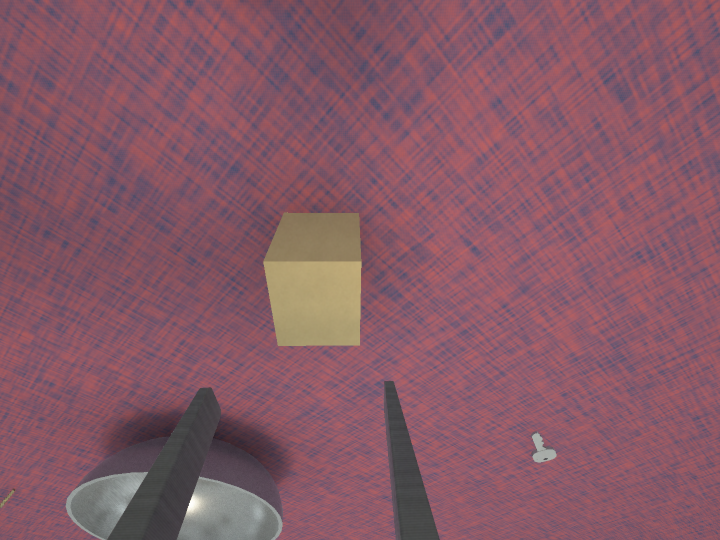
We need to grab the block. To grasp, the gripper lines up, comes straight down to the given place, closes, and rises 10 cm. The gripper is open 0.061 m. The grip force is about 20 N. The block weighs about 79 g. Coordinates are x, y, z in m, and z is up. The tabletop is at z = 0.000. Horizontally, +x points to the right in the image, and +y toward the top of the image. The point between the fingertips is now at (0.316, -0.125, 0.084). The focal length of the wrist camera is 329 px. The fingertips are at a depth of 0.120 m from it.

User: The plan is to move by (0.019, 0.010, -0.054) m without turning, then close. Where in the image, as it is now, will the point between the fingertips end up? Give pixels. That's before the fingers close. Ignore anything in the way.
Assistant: (352, 285)

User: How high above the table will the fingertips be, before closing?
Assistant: 0.030 m

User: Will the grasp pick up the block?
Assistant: No.

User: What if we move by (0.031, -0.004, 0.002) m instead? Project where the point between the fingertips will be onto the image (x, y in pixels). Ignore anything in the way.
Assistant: (385, 405)

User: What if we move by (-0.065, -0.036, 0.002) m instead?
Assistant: (151, 456)

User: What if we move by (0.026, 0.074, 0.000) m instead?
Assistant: (375, 202)

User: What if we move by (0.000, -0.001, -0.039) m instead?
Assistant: (311, 324)

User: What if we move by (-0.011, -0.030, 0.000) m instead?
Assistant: (280, 441)

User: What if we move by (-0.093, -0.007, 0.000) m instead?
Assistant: (50, 412)

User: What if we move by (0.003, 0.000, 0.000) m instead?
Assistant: (307, 395)

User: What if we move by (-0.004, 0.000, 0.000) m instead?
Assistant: (288, 395)
